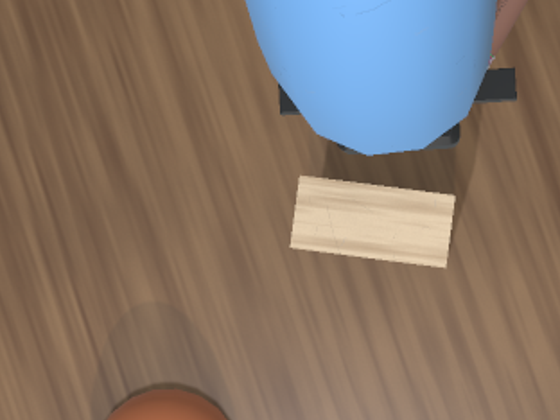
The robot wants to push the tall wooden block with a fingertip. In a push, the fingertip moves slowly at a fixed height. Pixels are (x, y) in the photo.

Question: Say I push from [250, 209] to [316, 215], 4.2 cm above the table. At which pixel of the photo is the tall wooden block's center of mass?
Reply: [378, 222]

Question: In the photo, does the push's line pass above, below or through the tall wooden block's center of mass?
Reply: Through it

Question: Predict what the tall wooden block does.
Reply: It slides along with almost no turn.
